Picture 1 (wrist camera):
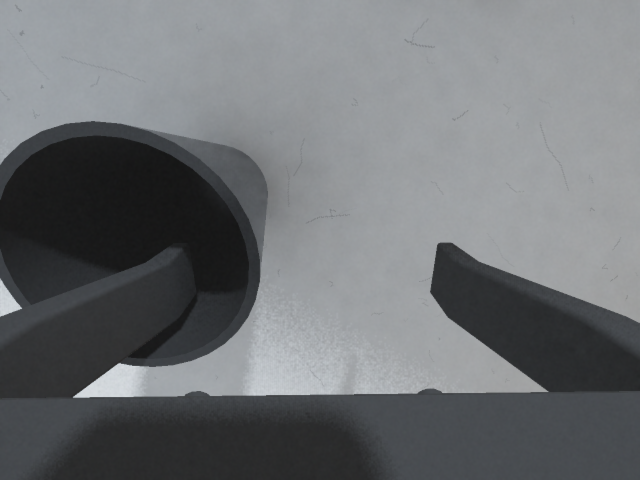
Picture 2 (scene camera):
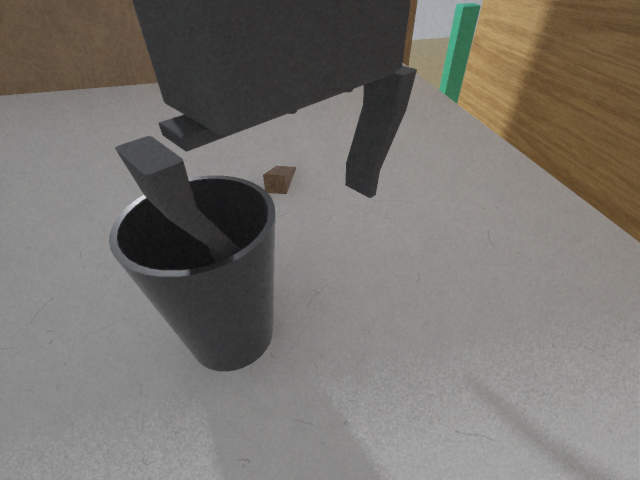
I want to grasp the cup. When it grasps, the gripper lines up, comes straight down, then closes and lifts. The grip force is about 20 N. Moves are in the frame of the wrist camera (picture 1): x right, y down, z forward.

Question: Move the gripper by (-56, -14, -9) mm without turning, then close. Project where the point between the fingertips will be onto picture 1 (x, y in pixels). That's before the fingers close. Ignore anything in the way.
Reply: (166, 234)

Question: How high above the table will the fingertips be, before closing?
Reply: 78 mm

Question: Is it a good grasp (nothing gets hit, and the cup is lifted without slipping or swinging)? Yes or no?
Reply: Yes
